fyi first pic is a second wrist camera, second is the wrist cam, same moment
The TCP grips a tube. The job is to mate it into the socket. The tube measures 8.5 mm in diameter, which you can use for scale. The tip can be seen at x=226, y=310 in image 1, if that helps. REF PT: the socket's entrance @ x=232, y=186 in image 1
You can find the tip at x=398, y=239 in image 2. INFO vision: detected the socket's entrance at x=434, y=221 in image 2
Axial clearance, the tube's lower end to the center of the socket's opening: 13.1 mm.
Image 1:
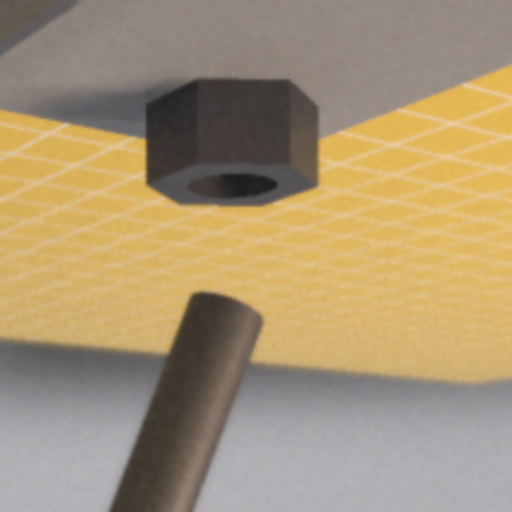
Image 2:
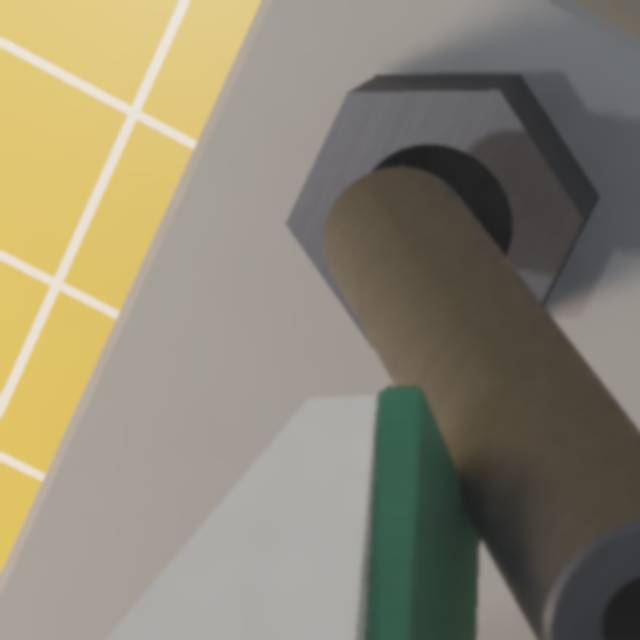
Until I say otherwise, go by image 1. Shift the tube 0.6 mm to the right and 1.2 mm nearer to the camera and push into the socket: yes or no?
No. Tilt the tube's back end 19.6° to the right and 10.8° further from the camera, pivoting on its tip. Then make that move, and guide it straight in.
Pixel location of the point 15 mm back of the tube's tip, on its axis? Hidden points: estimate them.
x=178, y=437
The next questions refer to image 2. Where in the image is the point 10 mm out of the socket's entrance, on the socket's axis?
x=404, y=252
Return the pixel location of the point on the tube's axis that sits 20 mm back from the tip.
x=475, y=355
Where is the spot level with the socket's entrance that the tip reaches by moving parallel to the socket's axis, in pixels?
x=439, y=201
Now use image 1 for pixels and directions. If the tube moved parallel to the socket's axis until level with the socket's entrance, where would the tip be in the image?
x=226, y=189
